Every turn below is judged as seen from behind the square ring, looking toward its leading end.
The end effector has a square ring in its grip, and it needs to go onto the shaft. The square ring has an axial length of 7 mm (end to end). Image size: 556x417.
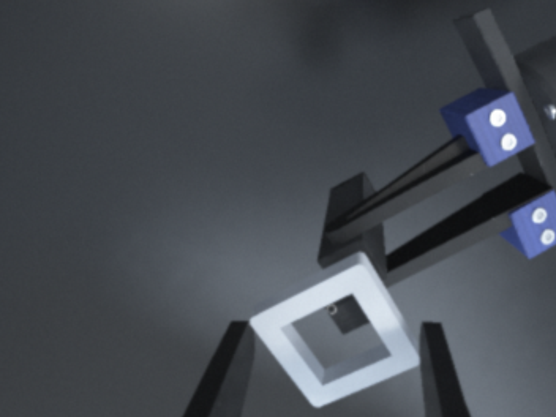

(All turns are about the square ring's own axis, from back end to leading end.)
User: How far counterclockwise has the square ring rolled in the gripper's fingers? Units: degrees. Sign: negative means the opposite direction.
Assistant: 29
